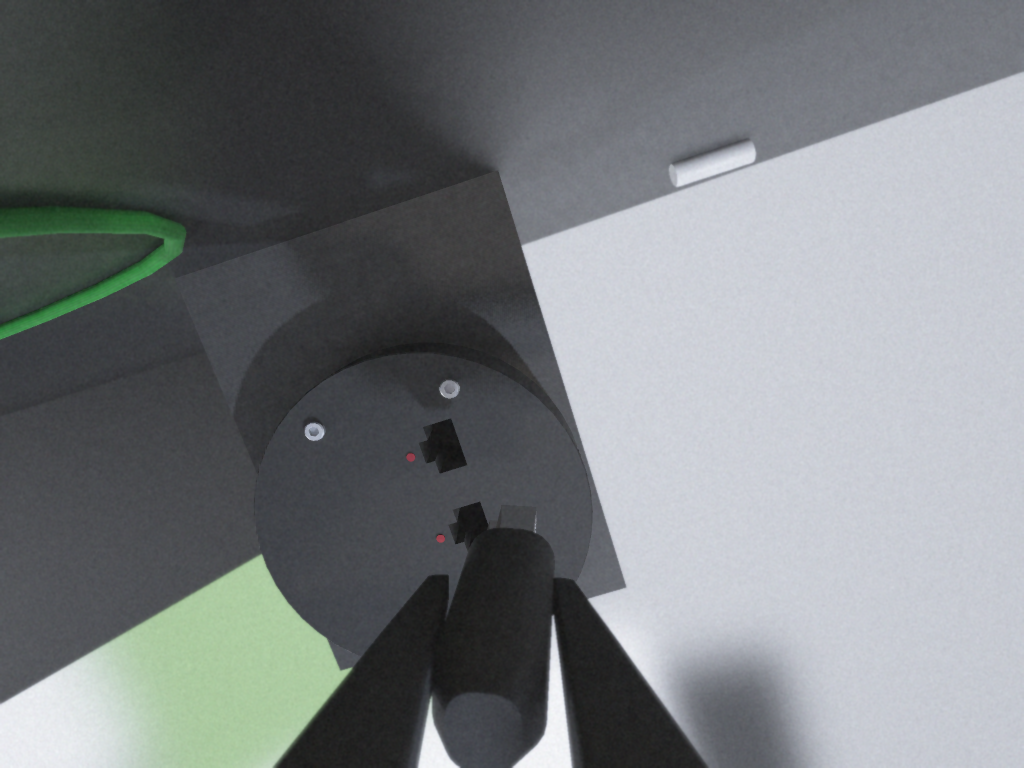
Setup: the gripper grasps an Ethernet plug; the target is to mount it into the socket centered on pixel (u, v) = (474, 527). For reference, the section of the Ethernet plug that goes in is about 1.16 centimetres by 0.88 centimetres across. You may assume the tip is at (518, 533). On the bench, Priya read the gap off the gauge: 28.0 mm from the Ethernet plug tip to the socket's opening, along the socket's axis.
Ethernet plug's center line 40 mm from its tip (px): (492, 677)
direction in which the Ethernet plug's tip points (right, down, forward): [0.09, -0.22, 0.97]
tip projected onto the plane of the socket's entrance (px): (516, 481)
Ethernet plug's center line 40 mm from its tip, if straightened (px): (522, 671)

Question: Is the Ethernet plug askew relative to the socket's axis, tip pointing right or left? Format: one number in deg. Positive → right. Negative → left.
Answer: +5.3

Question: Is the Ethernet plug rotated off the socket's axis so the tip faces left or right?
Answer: right

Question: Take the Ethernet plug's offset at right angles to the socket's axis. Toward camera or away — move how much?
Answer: 12.2 mm away from the camera.

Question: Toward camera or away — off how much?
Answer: 12.2 mm toward the camera.

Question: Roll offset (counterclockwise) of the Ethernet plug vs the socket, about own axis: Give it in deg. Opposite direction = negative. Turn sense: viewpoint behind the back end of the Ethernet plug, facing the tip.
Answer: -19.5

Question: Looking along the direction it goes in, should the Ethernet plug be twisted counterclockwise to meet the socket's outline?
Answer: Yes.

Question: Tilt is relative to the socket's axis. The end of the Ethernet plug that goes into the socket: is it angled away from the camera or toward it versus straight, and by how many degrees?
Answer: Toward the camera, 1.8°

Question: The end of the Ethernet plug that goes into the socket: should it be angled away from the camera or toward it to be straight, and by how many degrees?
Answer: Away from the camera, 1.8°
